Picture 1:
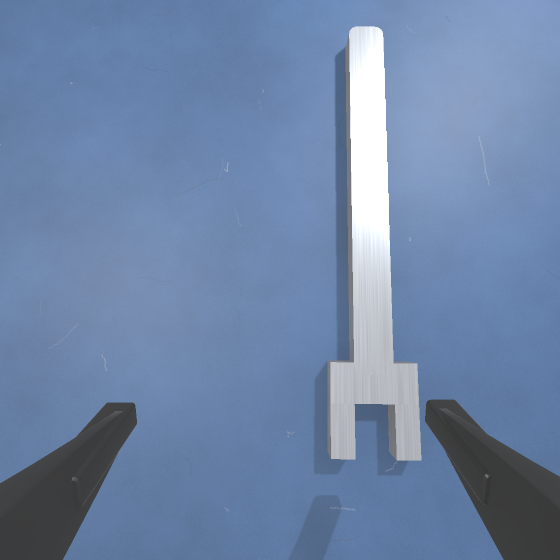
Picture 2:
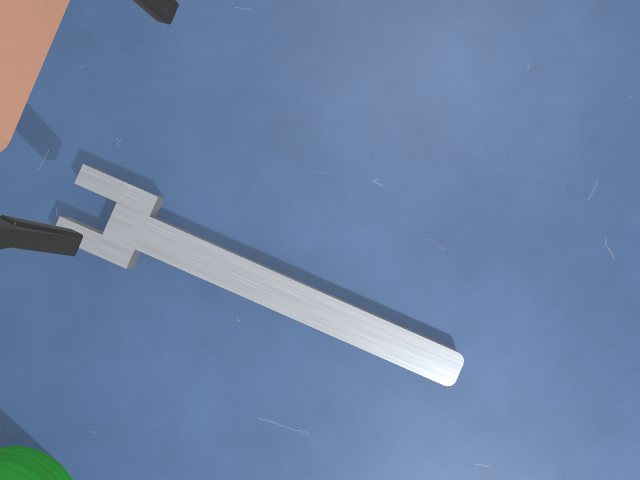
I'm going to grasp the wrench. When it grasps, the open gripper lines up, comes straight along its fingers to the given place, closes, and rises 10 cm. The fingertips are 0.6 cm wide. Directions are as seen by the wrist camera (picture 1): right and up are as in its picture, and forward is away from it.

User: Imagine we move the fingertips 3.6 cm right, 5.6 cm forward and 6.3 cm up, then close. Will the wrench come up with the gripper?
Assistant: Yes

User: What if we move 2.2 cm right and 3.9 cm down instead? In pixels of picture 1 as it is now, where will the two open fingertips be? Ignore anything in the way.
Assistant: (203, 531) and (491, 529)

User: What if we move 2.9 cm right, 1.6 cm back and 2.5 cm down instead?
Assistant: (217, 521) and (552, 518)

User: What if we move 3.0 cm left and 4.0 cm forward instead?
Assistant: (107, 378) and (320, 376)

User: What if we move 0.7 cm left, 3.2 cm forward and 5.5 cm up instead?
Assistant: (151, 253) and (376, 251)

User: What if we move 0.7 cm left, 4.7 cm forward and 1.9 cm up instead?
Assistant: (163, 334) and (367, 332)

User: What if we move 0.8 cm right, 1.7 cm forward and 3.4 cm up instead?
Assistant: (175, 307) and (426, 305)
